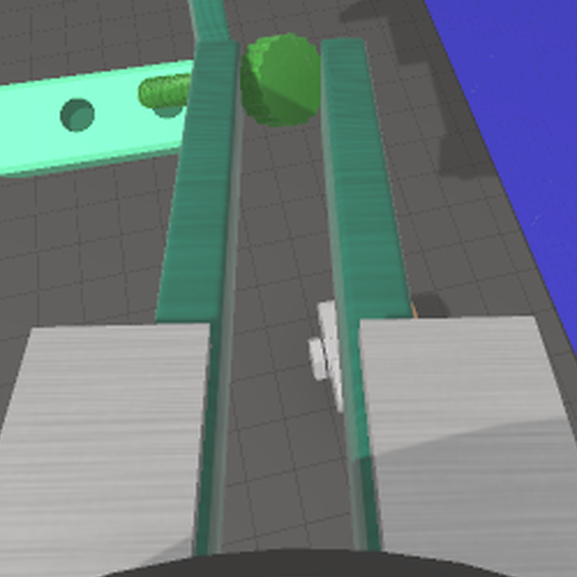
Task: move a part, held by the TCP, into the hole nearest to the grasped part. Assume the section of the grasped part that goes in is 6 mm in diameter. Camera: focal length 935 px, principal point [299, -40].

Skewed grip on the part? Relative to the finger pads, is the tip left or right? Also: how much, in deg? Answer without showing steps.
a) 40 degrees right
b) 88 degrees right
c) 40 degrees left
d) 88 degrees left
c

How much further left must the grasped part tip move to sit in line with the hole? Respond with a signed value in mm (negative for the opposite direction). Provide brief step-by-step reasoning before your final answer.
Tip at [149, 93], hole at [167, 101]
Gap along the axis ≈ 17.2 mm
Pushed straight in, it lands at [149, 101]
Its miss has a component of 18.1 px left
Scale that way ≈ 4.89 px/mm
Offset = 18.1 / 4.89 = 3.7 mm
=> -3.7

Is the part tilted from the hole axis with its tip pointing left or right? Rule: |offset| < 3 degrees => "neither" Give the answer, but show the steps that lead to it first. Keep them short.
Tip at [149, 93]
30 mm back along its center line: [248, 83]
If it were straight, that would be at [149, 74]
The difference has a component of 100.6 px right
At about 6.21 px/mm, that's 100.6 / 6.21 = 16.2 mm
Its tail end leans asin(16.2 / 30) = 33° that way, so its tip points left
=> left

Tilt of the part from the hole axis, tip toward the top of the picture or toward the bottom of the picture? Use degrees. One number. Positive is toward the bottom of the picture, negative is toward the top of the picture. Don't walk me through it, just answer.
-1
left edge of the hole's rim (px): [150, 101]
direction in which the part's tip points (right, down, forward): [-0.66, 0.16, 0.73]
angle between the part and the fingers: 52 degrees
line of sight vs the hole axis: 5 degrees
